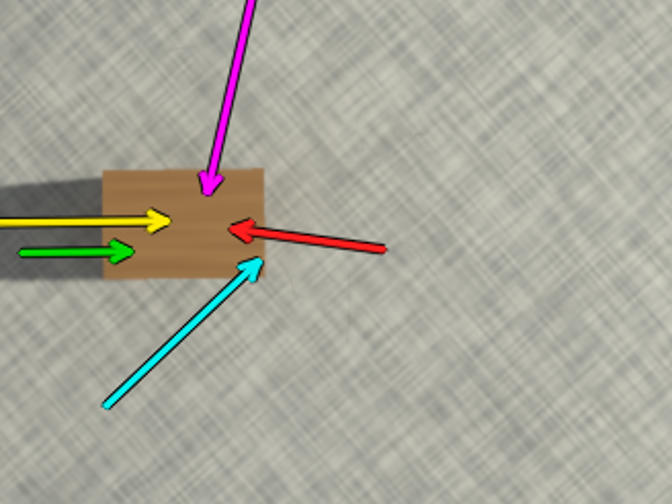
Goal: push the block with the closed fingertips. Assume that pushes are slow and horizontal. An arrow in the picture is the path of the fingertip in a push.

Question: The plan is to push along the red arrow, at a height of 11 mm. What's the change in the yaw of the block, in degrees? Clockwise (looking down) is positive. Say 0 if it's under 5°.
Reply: 0

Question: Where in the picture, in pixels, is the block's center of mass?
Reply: [180, 222]

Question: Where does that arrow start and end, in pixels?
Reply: From [382, 249] to [233, 229]
